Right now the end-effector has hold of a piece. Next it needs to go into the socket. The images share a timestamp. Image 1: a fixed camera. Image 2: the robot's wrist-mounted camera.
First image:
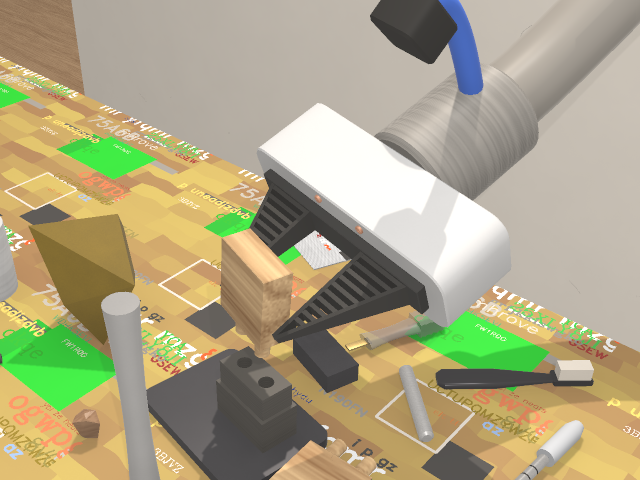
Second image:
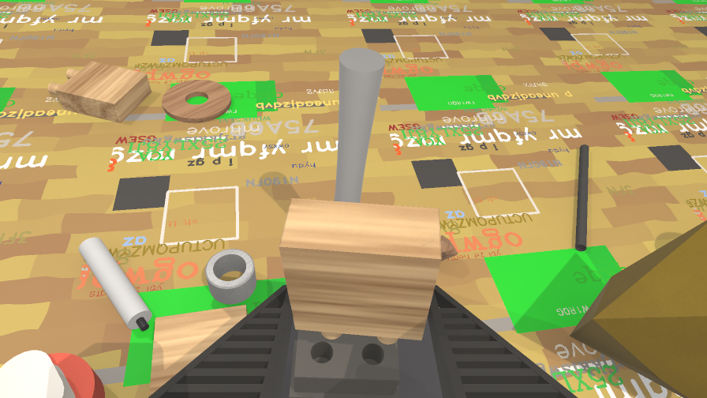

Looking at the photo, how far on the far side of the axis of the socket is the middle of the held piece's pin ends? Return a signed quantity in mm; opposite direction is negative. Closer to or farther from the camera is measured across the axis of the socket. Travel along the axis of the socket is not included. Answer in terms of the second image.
-0.3
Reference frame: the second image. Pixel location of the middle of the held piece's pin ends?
(359, 331)
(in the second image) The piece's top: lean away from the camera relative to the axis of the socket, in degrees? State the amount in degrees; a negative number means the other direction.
-1
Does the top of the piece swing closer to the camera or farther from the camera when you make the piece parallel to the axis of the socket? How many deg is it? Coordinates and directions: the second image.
1° farther
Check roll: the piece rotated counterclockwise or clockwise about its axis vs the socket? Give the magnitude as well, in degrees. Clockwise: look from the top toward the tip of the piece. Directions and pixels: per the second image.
5° clockwise
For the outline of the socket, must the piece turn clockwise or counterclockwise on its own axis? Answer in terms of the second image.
counterclockwise
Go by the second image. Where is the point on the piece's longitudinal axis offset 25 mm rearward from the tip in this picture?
(360, 296)
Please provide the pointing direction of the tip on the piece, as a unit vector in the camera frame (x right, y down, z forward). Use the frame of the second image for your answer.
[0.00, 0.67, 0.74]
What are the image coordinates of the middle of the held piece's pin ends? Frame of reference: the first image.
(252, 341)
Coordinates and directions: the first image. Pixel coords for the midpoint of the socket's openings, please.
(255, 372)
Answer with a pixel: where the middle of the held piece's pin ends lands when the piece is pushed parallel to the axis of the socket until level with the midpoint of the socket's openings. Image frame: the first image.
(253, 368)
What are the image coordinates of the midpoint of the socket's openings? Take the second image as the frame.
(347, 353)
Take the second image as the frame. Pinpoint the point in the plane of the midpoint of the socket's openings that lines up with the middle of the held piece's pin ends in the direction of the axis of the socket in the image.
(355, 355)
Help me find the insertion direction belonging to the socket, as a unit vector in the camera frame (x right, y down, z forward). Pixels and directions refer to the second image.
[-0.08, 0.68, 0.73]
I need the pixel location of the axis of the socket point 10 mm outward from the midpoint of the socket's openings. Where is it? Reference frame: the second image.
(349, 341)
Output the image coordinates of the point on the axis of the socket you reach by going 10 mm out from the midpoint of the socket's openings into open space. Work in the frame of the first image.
(254, 358)
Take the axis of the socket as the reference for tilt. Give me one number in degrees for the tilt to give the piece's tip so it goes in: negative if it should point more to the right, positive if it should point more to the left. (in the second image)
+5°
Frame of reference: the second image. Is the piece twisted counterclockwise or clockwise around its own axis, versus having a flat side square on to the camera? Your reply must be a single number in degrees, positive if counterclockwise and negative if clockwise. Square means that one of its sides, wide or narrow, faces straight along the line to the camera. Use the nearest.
-4
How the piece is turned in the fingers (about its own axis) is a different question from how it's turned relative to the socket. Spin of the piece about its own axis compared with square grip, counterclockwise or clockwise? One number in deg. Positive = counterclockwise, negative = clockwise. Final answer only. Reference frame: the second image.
-5
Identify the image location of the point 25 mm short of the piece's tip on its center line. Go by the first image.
(254, 307)
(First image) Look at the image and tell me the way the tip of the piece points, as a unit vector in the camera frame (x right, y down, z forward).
[-0.08, 0.79, 0.60]
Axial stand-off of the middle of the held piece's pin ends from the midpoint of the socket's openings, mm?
19.9 mm
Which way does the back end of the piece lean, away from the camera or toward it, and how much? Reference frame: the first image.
Toward the camera, 4 degrees.
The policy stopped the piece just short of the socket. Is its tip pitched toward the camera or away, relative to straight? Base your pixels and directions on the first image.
Its tip is pitched away from the camera.
